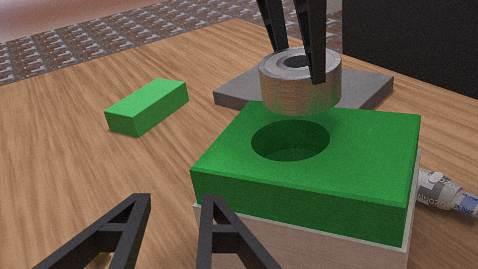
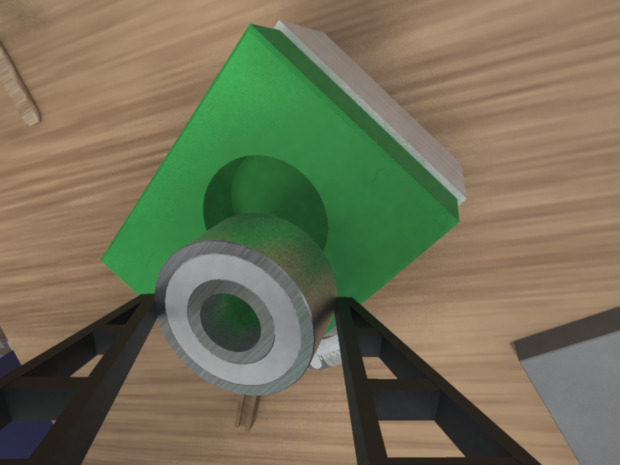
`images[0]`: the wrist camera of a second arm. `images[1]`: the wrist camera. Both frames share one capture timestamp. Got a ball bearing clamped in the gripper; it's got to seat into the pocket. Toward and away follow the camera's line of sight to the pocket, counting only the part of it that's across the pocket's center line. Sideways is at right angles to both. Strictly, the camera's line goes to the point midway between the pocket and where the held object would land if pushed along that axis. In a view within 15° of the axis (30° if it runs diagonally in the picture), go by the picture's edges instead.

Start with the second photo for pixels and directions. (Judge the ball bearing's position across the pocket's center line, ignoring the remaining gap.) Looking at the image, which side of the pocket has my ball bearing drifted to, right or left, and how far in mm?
Right, 13.4 mm
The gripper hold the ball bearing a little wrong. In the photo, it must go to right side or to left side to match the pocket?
Left side
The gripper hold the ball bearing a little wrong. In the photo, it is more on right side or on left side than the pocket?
Right side
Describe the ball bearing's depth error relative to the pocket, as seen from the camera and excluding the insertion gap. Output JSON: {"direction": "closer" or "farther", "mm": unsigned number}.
{"direction": "farther", "mm": 3.0}
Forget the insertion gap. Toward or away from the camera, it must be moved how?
Toward the camera
